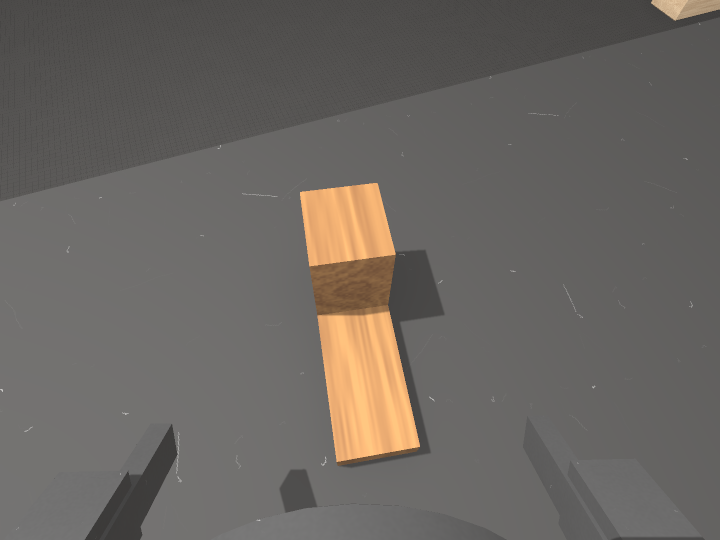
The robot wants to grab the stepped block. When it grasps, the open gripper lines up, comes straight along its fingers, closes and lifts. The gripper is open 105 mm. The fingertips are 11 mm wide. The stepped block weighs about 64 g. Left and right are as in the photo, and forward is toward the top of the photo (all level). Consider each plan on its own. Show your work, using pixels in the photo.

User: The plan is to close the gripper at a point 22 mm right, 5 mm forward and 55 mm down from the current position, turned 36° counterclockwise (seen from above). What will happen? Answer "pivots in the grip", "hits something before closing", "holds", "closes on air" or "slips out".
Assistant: Open fingertips: [297, 539] and [491, 372]
Their height above the table: 11 mm
Way in: clear.
The fingers overlap it by 3 mm from their tips.
They meet a corner or a slope.
That's too steep for friction to hold.
Answer: slips out

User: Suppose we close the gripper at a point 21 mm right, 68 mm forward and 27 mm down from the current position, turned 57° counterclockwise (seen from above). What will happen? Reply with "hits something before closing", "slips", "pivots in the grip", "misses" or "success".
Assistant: Open fingertips: [334, 383] and [452, 203]
Their height above the table: 39 mm
Way in: clear.
Between the pads: nothing. They close 1 mm short of it.
Answer: misses

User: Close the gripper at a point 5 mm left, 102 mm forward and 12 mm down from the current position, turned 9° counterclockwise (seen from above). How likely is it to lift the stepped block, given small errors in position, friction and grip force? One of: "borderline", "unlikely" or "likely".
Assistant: Open fingertips: [223, 214] and [457, 184]
Their height above the table: 54 mm
Way in: clear.
The fingers overlap it by 11 mm from their tips.
Width at the pads: 34 mm
Once gripped, the pads press on it head-on.
Weight: about 64 g
Center of mass: [351, 290]
The pads can hold that.
Answer: likely

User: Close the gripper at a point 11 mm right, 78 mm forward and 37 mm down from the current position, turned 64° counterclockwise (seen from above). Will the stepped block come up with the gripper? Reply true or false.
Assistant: Open fingertips: [325, 374] and [417, 196]
Their height above the table: 29 mm
Way in: clear.
The fingers overlap it by 15 mm from their tips.
They meet a corner or a slope.
That's too steep for friction to hold.
Answer: false

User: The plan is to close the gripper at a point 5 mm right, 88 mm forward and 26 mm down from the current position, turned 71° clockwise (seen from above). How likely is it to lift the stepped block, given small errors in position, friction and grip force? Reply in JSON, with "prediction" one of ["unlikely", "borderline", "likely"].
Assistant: Open fingertips: [328, 163] and [409, 344]
Their height above the table: 40 mm
Way in: clear.
The fingers overlap it by 32 mm from their tips.
Width at the pads: 43 mm
Once gripped, the pads press on it head-on.
Weight: about 64 g
Center of mass: [351, 290]
The pads can hold that.
Answer: {"prediction": "likely"}

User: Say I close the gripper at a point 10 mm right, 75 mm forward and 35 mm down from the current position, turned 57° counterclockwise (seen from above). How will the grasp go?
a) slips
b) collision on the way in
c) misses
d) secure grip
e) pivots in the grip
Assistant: Open fingertips: [308, 371] and [426, 202]
Their height above the table: 31 mm
Way in: clear.
The fingers overlap it by 15 mm from their tips.
They meet a corner or a slope.
That's too steep for friction to hold.
Answer: a

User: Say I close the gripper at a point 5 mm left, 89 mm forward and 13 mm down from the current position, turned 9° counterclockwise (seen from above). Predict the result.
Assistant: Open fingertips: [217, 239] and [458, 207]
Their height above the table: 54 mm
Way in: clear.
The fingers overlap it by 13 mm from their tips.
Width at the pads: 34 mm
Once gripped, the pads press on it head-on.
Weight: about 64 g
Center of mass: [351, 290]
The pads can hold that.
Answer: It's held firmly, and lifts cleanly.
